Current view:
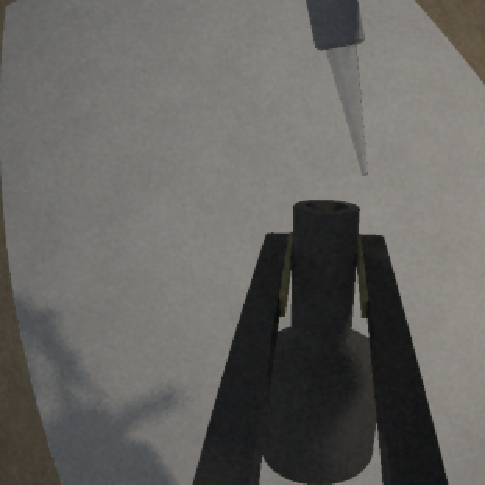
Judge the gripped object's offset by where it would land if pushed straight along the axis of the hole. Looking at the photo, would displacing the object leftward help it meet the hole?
Yes
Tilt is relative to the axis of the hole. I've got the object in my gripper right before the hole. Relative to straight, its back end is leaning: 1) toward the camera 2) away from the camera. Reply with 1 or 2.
1
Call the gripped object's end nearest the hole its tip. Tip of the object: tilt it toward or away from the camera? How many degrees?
Toward, 5.9°
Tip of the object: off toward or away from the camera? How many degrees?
Away, 5.9°
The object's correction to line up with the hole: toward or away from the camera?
Toward
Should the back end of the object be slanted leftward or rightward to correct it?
It should be slanted rightward.
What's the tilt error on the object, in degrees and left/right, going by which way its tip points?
13.7° right
